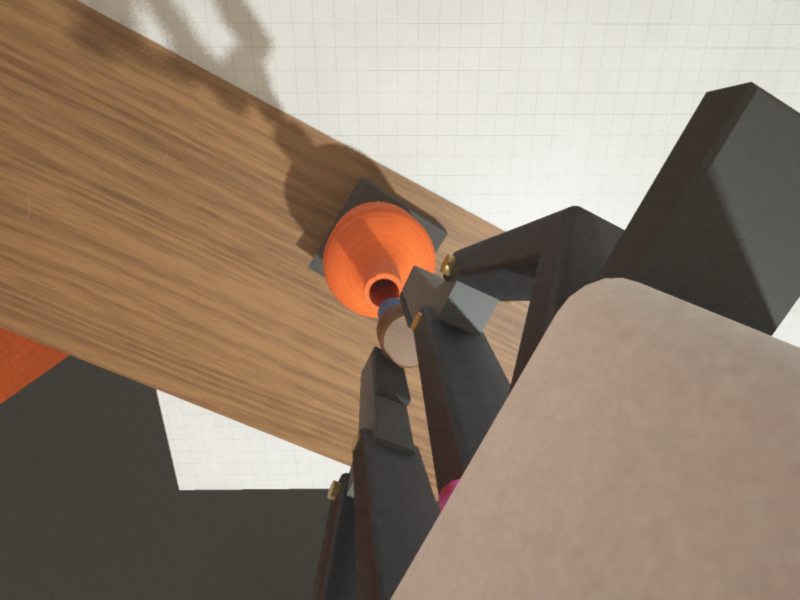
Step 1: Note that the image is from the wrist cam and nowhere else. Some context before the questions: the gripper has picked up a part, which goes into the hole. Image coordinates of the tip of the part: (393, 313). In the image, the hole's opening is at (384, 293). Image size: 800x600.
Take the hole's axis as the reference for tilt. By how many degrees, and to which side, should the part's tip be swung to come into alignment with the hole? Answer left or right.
5 degrees, right
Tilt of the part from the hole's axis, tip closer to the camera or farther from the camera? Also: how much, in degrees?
farther, 4°
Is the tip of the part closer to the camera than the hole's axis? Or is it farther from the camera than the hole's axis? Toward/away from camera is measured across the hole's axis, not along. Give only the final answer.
farther
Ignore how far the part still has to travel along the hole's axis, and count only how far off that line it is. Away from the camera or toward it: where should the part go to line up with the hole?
Toward it
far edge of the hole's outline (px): (386, 307)
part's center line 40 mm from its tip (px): (410, 340)
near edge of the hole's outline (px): (381, 278)
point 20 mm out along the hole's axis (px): (385, 305)
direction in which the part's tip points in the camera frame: [-0.15, -0.19, 0.97]
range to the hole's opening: 20.7 cm
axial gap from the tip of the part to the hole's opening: 25 mm
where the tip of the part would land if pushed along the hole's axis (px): (390, 297)
